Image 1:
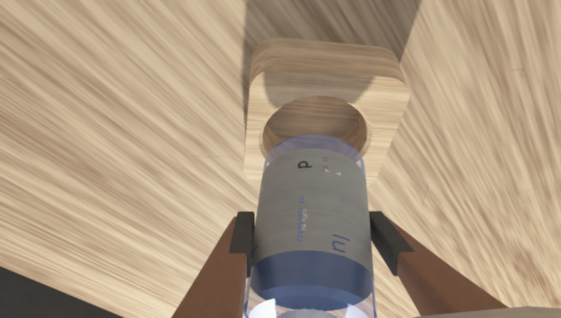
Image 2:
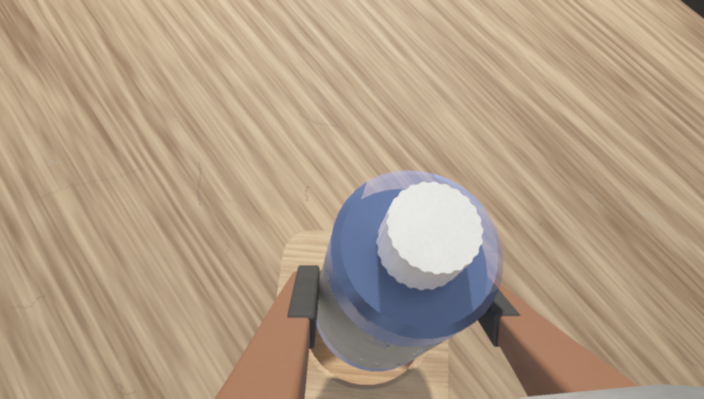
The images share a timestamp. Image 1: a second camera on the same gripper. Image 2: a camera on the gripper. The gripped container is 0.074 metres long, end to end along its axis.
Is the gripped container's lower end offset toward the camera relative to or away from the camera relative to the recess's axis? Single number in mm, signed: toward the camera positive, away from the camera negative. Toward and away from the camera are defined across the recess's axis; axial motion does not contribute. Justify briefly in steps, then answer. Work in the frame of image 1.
Image 1: leading end at [314, 167], recess at [315, 140]
Image 2: leading end at [374, 308], recess at [366, 317]
Let g be the gap along the axis, d the offset away from image 1's camera, and s the offset to the right in image 1
s ≈ -1.6 mm
In image 1 it looks 10.3 mm out along the axis: 0.7 g + 0.71 d = 10.3
In image 2 it looks 3.3 mm out along the axis: 0.21 g + 0.89 d - 0.4 s = 3.3
Solving: g = 15.4 mm, d = -0.6 mm
Final answer: 0.6
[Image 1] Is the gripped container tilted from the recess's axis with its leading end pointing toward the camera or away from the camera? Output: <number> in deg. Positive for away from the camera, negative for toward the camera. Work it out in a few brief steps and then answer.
If it were straight, the gripped container would be seen about 48° from end-on
It's seen about 47° from end-on
Its rear end leans 48 - 47 = 1° toward the camera, so its leading end points away from the camera
Final answer: 1
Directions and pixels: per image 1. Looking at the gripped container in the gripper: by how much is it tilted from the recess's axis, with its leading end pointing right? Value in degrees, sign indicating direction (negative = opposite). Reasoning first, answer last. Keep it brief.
Leading end at [314, 167]
50 mm back along its center line: [310, 285]
If it were straight, that would be at [325, 286]
The difference has a component of 15.5 px left
At about 3.21 px/mm, that's 15.5 / 3.21 = 4.8 mm
Its rear end leans asin(4.8 / 50) = 6° that way, so its leading end points right
Final answer: 6
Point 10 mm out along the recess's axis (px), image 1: [317, 158]
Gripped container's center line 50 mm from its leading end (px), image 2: [408, 262]
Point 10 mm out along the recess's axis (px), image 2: [368, 311]
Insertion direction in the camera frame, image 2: [-0.04, 0.42, 0.91]
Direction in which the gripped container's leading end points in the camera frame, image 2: [-0.14, 0.41, 0.90]
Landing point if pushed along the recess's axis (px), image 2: [371, 318]
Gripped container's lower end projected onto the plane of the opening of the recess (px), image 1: [311, 139]
